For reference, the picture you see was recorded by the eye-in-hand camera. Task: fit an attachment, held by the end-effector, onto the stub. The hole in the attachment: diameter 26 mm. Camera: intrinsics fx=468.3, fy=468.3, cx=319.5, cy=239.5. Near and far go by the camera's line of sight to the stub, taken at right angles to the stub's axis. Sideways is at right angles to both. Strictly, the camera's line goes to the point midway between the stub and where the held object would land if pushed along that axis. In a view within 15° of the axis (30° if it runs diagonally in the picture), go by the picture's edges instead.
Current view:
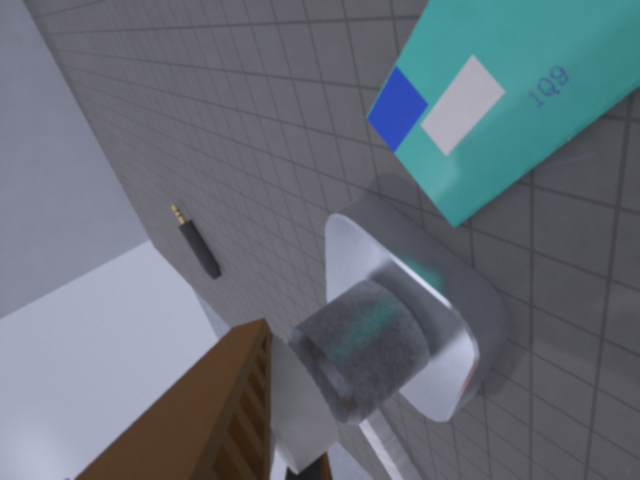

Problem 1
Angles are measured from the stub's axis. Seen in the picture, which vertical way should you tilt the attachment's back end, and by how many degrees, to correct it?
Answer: Down, 2°

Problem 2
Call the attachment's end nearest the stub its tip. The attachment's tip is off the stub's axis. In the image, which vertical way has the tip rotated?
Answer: Down

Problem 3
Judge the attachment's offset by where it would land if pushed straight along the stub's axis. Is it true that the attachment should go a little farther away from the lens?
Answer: No

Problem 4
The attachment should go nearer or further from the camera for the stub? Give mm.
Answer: Nearer, 5.3 mm.

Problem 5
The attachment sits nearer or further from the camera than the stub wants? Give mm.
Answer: Further, 5.3 mm.

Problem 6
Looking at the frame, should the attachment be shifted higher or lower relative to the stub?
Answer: Lower

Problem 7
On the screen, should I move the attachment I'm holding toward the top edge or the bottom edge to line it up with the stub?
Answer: bottom
